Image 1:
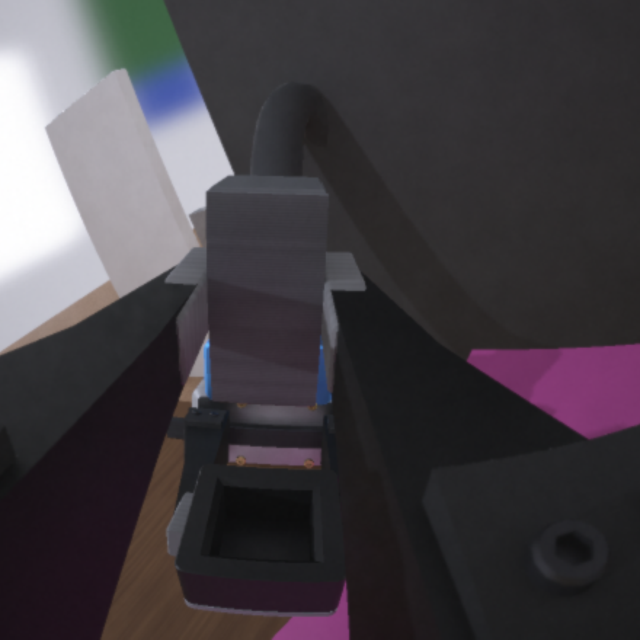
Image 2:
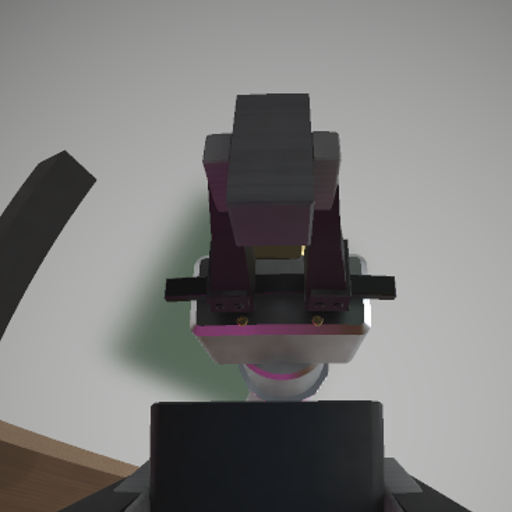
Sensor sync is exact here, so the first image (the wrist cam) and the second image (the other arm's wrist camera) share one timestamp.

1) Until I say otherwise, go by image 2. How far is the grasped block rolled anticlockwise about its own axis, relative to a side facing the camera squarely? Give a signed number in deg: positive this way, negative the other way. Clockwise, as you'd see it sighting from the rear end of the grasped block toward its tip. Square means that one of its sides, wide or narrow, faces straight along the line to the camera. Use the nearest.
-3
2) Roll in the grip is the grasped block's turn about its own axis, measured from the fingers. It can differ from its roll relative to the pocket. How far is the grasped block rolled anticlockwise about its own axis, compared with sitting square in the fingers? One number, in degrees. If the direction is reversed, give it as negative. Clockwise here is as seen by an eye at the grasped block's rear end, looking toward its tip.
0
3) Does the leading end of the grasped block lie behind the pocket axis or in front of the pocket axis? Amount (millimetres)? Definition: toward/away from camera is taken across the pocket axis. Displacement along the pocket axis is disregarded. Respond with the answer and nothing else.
2.0 mm in front
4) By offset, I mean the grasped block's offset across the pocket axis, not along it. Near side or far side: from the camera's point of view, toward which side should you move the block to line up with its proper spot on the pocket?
Far side
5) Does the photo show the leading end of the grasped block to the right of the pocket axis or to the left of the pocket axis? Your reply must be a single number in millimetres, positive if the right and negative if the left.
0.0
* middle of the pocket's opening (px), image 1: (265, 517)
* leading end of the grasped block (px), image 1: (266, 379)
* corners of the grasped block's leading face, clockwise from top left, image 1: (230, 356), (308, 360), (310, 406), (217, 401)
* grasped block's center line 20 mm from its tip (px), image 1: (268, 297)
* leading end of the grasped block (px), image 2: (271, 227)
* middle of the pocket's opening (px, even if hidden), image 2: (270, 415)
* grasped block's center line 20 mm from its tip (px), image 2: (272, 169)
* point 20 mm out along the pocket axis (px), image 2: (270, 330)
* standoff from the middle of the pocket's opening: 47.5 mm
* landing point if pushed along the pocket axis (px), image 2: (270, 414)
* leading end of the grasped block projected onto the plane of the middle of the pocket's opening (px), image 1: (265, 512)
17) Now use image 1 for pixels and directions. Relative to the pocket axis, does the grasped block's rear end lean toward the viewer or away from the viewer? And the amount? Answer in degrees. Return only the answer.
0 deg
